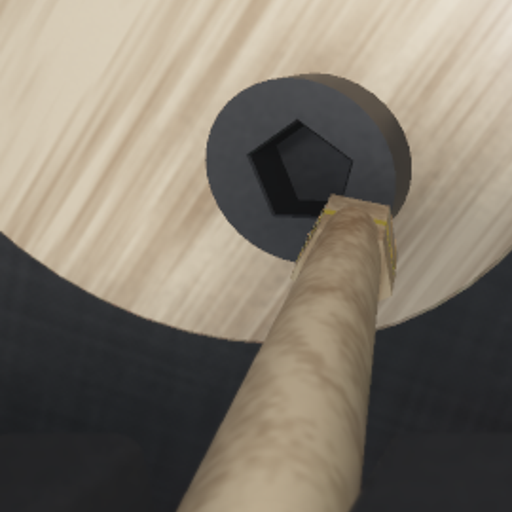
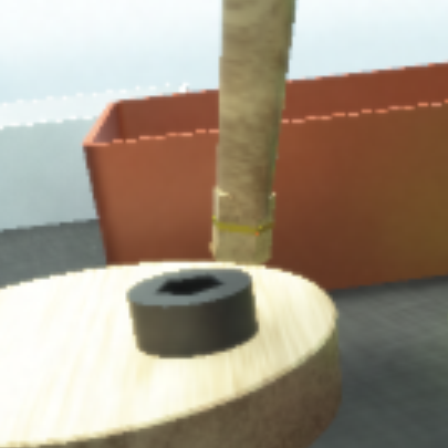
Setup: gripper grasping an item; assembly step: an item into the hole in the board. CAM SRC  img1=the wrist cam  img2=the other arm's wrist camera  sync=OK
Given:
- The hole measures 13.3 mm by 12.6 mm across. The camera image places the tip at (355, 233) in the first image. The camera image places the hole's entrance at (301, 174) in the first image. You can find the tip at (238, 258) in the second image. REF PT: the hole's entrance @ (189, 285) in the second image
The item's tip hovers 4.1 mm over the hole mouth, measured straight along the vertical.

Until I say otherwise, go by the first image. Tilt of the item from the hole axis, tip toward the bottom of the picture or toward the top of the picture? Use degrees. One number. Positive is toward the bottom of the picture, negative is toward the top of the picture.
-7.7
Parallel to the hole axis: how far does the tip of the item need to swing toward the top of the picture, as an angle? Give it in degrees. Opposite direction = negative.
-7.7
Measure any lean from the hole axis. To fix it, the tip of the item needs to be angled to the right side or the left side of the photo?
It needs to be angled to the right side.
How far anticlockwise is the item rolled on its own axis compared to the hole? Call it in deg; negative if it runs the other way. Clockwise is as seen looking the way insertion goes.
+23.3
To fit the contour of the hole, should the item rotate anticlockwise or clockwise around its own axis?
Clockwise
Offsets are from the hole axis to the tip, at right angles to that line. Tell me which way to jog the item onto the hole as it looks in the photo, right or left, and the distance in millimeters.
Left, 7.5 millimeters
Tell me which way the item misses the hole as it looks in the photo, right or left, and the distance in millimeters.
Right, 7.5 millimeters
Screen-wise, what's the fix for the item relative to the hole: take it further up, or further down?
Take it further up on the screen.
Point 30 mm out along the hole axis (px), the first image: (193, 231)
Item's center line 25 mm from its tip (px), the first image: (329, 324)
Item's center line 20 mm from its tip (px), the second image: (246, 150)
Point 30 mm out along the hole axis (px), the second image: (163, 121)
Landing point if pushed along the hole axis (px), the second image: (241, 279)
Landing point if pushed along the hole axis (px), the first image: (363, 225)
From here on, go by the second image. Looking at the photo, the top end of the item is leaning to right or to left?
right
